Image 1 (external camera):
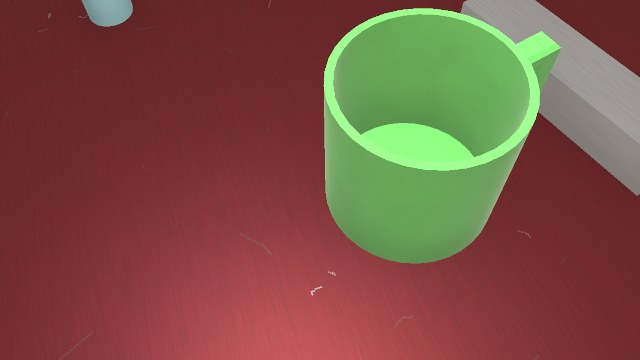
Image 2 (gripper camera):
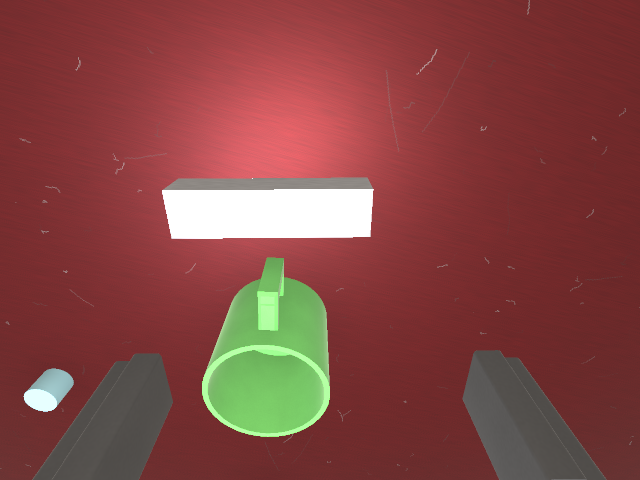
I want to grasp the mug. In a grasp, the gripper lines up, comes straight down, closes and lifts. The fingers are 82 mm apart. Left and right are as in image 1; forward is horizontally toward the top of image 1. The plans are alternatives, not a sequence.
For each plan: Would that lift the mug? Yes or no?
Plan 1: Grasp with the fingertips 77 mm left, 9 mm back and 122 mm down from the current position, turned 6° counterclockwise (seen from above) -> Yes
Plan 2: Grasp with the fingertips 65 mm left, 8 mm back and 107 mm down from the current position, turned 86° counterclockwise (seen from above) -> Yes
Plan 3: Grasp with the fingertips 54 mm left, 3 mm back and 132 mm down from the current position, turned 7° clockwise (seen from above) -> Yes
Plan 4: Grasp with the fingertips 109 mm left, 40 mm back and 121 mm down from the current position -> No
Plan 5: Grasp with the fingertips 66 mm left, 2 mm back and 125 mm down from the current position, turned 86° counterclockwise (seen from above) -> Yes
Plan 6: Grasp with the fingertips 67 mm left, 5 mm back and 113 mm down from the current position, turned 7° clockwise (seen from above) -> Yes
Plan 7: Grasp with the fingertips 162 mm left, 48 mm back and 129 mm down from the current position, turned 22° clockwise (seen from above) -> No
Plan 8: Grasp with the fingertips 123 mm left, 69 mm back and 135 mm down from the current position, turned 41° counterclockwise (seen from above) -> No
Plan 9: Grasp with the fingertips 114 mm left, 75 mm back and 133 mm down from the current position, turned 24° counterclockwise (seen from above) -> No
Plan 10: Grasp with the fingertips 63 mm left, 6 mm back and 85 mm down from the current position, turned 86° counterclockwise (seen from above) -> No
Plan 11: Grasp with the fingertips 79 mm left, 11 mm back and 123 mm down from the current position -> Yes
